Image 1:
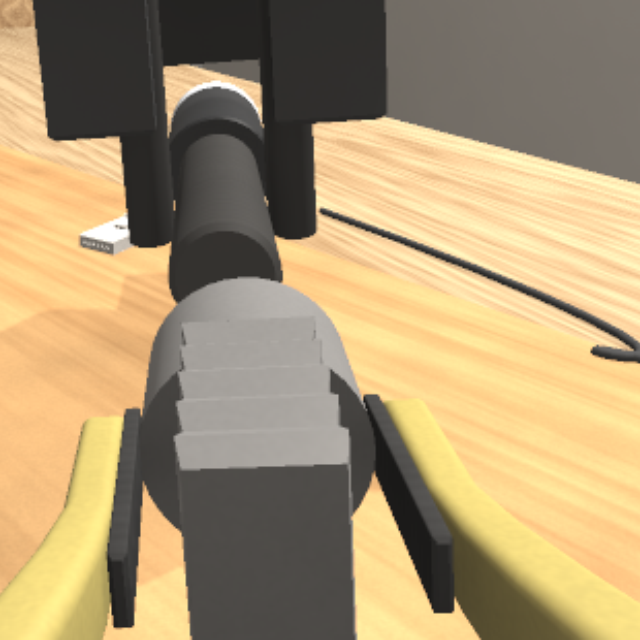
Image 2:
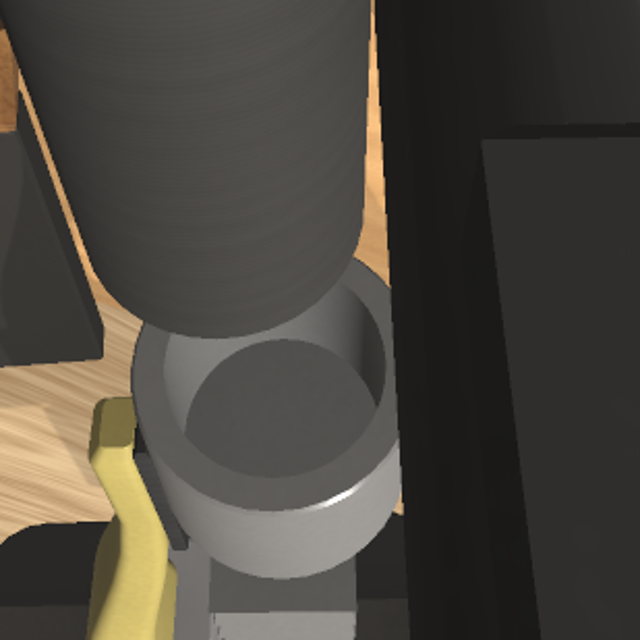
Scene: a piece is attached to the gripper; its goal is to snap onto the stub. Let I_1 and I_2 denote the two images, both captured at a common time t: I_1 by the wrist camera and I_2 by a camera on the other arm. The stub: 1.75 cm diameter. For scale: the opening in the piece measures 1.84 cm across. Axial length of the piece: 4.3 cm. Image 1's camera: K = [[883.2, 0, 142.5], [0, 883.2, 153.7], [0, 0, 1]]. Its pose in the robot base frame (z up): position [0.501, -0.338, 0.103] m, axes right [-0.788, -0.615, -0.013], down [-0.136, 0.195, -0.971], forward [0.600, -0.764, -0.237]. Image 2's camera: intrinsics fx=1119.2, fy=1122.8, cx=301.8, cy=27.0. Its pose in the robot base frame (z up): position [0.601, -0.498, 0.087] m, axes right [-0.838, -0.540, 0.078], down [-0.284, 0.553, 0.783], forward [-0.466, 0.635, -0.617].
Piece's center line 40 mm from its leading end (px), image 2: [290, 508]
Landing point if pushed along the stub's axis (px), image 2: [256, 192]
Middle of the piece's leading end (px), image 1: [247, 369]
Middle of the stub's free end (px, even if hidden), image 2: [224, 213]
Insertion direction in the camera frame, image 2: [-0.02, -0.63, -0.77]

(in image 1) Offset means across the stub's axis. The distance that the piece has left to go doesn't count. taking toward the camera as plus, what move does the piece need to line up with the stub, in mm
+1.6 mm

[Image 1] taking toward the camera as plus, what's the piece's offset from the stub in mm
-1.6 mm
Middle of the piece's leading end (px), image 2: [274, 363]
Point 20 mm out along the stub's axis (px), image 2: [244, 345]
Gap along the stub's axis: 27.2 mm
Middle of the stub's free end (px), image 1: [225, 278]
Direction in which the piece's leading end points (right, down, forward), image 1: [0.07, -0.22, 0.97]
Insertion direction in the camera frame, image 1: [0.07, -0.22, 0.97]
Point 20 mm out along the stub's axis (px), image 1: [228, 333]
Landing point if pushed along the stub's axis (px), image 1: [238, 287]
